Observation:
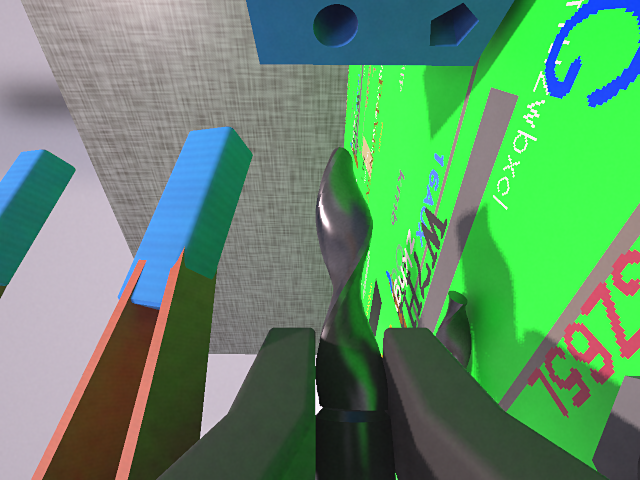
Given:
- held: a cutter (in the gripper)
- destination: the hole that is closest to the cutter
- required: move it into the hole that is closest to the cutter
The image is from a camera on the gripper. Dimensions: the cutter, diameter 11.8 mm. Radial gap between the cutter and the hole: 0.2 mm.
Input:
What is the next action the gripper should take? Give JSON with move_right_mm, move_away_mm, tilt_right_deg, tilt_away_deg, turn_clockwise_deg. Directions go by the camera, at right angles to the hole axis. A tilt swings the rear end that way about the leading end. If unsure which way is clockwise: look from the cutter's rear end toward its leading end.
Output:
{"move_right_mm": -1.0, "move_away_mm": 0.0, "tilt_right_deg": -1, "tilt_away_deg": 7, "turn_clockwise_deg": 0}

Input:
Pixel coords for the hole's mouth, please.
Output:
[335, 27]

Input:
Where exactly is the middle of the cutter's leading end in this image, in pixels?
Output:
[341, 164]

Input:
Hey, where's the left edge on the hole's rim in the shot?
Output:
[313, 28]

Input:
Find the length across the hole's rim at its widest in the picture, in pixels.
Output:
46

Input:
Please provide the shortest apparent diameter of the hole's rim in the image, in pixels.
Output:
43

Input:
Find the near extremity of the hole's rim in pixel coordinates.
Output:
[335, 4]

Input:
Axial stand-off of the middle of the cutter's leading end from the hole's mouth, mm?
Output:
41.4 mm

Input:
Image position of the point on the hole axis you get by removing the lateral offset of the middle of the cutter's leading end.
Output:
[336, 164]

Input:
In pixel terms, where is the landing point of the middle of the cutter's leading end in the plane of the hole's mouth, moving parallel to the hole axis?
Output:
[339, 27]
